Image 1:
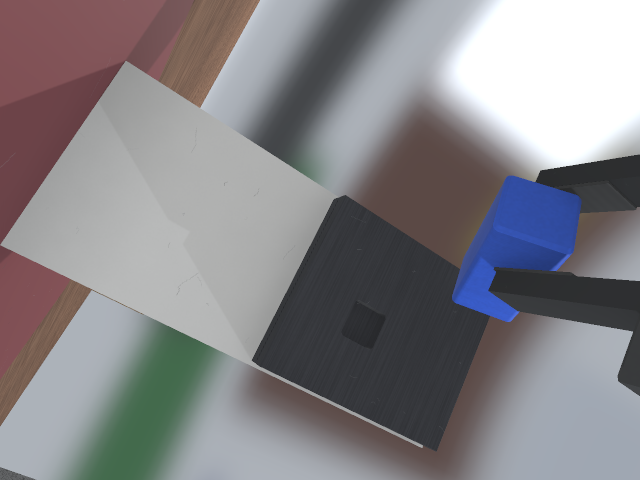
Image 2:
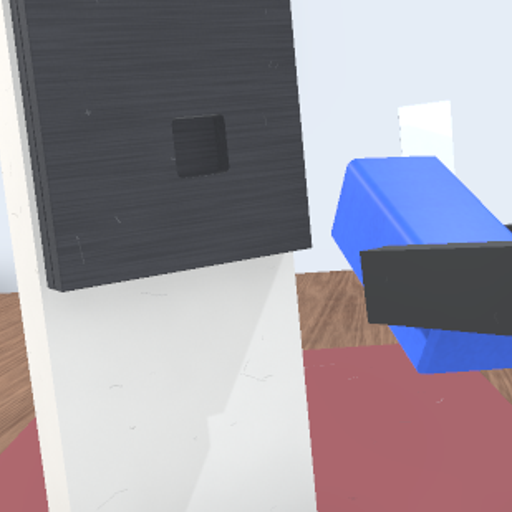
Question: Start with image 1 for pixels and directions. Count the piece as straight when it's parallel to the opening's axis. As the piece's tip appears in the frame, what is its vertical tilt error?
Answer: Tip tilted down
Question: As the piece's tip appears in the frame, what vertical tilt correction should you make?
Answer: Tip tilted up
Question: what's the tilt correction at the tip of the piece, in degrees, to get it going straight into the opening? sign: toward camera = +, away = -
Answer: +25°
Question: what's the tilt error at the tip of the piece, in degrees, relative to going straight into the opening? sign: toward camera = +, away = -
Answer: -25°
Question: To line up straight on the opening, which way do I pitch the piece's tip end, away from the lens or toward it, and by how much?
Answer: Toward the lens, 25°
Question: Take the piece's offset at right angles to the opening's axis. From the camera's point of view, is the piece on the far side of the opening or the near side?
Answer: The near side
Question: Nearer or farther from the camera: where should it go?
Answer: farther
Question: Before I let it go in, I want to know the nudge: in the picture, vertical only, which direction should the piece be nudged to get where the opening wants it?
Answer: Down
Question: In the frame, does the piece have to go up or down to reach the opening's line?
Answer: It has to go down in the frame.
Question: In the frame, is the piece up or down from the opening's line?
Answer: It's up from the line in the frame.
